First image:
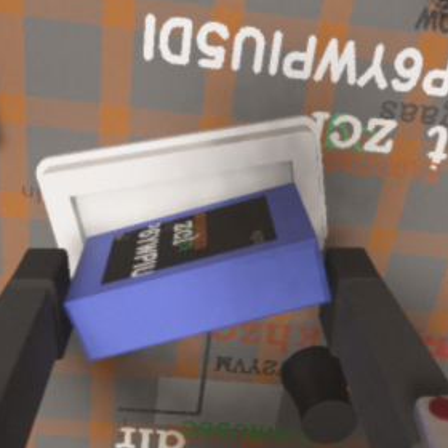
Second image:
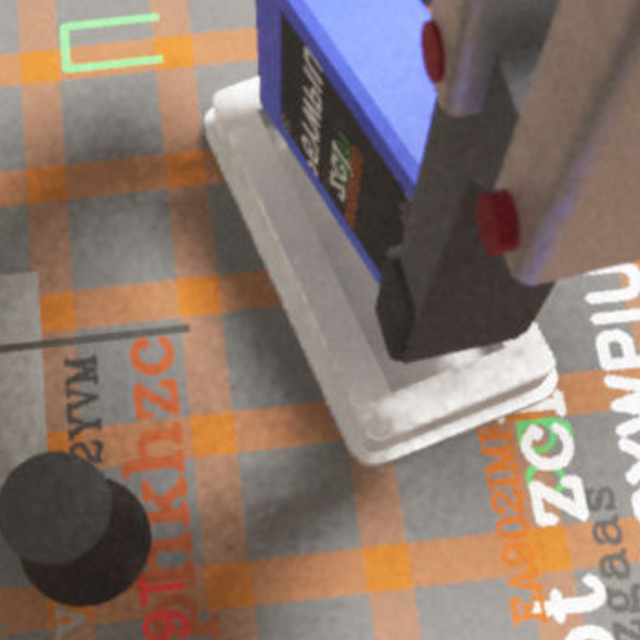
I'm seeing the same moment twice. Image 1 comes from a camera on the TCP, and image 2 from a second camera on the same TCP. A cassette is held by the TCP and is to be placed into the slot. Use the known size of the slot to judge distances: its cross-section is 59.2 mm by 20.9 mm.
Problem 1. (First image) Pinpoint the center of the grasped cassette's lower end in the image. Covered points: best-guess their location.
(197, 234)
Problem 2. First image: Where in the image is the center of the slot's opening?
(187, 215)
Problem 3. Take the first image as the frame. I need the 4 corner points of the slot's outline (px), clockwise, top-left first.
(69, 196), (292, 160), (299, 232), (89, 266)
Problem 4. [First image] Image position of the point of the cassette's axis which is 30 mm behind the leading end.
(198, 291)
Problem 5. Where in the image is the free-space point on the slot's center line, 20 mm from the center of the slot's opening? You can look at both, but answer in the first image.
(187, 246)
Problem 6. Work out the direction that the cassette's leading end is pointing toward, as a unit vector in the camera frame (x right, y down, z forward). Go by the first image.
[-0.04, -0.48, 0.88]
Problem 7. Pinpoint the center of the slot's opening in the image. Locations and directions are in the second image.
(376, 224)
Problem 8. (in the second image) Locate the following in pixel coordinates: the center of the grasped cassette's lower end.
(378, 207)
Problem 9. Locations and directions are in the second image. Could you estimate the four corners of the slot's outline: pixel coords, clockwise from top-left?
(257, 110), (362, 72), (505, 348), (391, 393)
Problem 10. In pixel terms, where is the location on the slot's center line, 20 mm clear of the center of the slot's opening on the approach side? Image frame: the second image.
(388, 159)
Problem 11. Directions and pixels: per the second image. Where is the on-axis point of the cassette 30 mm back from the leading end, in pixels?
(398, 90)
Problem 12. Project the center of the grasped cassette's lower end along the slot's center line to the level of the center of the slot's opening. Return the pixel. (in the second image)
(373, 238)
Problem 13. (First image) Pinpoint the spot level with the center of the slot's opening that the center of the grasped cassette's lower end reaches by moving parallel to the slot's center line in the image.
(197, 219)
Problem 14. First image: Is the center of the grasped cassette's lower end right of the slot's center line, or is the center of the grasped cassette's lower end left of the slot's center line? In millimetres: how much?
right, 3 mm
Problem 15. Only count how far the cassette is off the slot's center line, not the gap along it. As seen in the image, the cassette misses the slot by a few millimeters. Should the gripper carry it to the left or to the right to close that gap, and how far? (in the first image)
To the left, 3 mm
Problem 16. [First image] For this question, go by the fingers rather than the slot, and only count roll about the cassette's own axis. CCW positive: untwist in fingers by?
-16°
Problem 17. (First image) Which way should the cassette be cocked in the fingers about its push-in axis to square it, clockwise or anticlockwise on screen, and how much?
clockwise, 16°
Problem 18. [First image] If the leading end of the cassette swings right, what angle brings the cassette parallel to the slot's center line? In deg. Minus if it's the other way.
-1
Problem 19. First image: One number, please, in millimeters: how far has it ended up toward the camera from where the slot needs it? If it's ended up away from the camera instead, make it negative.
-1 mm
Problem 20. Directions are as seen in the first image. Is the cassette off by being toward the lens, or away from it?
Away from the lens, 1 mm.
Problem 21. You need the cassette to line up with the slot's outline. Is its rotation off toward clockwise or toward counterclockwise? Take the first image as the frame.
It's off toward counterclockwise.
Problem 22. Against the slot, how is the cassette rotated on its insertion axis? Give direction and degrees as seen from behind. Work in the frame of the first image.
Anticlockwise 7°
